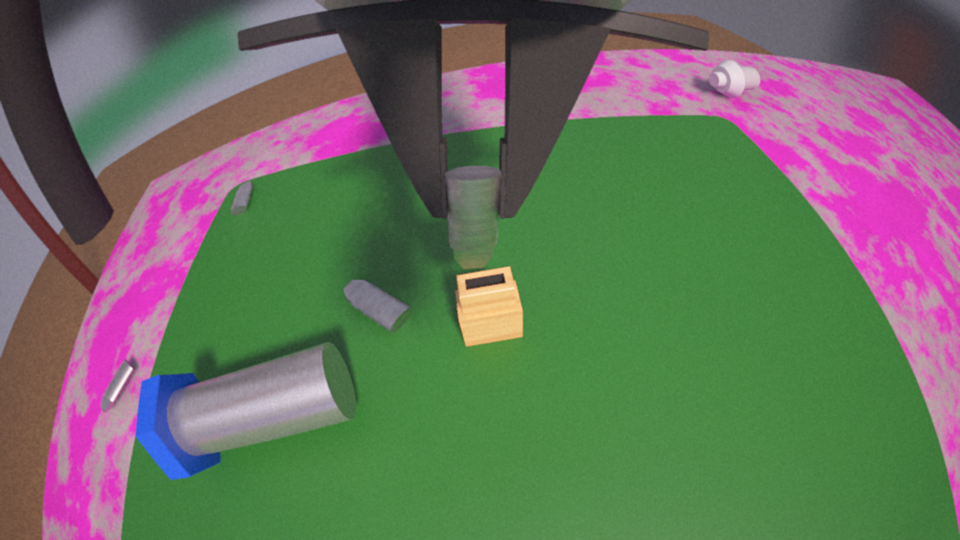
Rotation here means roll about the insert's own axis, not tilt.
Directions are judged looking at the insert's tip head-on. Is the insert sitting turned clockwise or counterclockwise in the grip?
clockwise
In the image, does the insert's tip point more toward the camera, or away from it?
away
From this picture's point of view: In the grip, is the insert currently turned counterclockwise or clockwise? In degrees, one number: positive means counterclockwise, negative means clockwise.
6
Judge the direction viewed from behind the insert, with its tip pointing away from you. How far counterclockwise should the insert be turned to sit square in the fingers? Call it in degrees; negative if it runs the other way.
-6
